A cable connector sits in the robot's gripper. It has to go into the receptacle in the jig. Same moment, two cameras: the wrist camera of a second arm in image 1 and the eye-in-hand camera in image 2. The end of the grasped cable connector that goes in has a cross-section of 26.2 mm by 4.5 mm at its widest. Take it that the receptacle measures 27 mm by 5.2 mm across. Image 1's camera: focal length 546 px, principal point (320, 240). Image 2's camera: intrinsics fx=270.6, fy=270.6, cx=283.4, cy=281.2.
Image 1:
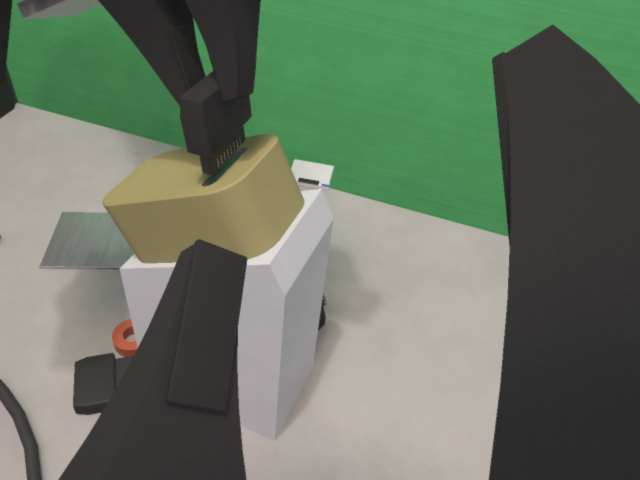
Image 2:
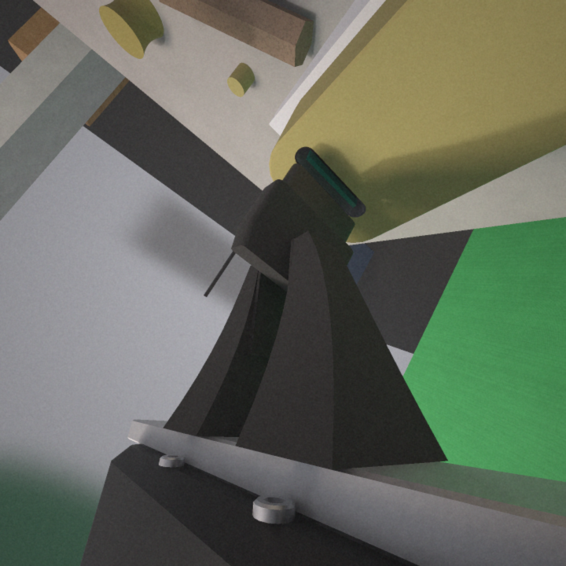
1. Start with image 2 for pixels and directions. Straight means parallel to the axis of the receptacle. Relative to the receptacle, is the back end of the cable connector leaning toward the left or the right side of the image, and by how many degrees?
Toward the left side, 13 degrees
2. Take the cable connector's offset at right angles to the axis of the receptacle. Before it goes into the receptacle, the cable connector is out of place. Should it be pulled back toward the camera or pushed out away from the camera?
Pulled back
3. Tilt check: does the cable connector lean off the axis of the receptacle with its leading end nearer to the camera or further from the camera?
nearer
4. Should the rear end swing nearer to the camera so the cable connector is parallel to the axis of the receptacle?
yes
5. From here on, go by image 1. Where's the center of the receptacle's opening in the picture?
(225, 165)
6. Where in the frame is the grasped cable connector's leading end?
(224, 155)
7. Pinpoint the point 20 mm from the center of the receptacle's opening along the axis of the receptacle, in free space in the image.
(201, 116)
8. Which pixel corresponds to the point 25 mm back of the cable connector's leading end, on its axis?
(214, 92)
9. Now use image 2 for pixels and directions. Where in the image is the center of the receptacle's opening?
(332, 185)
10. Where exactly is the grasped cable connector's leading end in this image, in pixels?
(325, 197)
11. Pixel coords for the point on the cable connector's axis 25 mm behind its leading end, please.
(283, 267)
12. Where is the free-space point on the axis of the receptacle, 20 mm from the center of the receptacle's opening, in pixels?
(319, 231)
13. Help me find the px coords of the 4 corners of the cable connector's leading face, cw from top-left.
(289, 167), (298, 160), (357, 224), (347, 227)
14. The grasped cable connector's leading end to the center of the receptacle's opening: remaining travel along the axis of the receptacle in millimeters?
4 mm
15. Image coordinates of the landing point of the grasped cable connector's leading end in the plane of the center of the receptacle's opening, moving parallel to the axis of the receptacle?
(327, 188)
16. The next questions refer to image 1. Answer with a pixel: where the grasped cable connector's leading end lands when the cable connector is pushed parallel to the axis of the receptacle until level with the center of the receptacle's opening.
(229, 165)
